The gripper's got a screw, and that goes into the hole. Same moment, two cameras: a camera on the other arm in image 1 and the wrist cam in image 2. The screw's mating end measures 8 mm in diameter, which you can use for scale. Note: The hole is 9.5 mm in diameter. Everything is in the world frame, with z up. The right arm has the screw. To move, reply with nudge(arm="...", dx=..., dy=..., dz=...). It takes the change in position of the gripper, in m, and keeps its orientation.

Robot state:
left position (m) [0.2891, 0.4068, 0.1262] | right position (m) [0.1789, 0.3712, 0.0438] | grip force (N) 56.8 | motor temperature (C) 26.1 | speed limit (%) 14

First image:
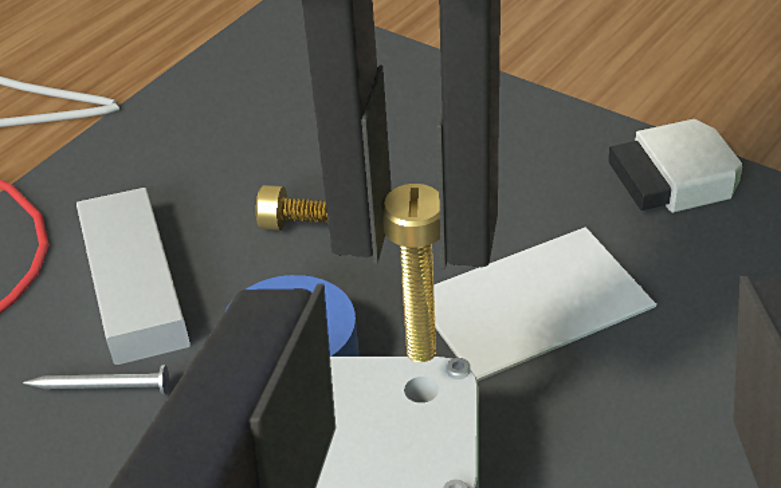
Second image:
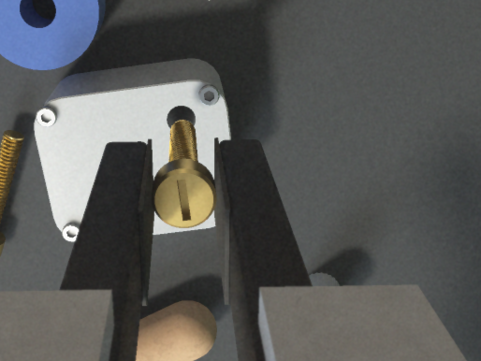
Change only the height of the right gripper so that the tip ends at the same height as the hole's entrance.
nudge(arm="right", dx=0.0000, dy=0.0000, dz=-0.0144)
